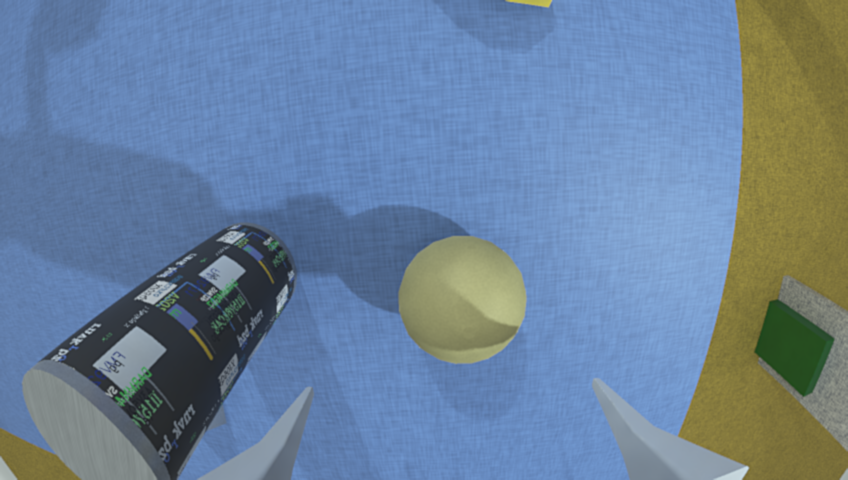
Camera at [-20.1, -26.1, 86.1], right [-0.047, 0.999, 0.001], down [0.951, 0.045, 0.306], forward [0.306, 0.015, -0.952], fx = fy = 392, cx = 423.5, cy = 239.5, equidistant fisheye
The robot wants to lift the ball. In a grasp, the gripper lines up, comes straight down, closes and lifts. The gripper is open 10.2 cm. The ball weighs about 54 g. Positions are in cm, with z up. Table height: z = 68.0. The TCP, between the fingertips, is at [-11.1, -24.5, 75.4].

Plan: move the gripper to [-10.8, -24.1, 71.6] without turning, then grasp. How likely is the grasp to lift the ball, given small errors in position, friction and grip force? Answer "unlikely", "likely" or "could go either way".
could go either way

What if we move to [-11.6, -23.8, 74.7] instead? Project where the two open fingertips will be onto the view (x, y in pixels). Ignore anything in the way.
[336, 368] and [606, 358]

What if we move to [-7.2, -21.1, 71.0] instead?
[410, 399] and [603, 386]

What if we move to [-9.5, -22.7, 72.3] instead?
[373, 376] and [596, 365]

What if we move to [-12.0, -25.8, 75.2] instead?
[277, 364] and [565, 360]

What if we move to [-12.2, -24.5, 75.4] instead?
[310, 366] and [600, 358]

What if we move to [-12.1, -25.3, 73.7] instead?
[302, 340] and [565, 335]
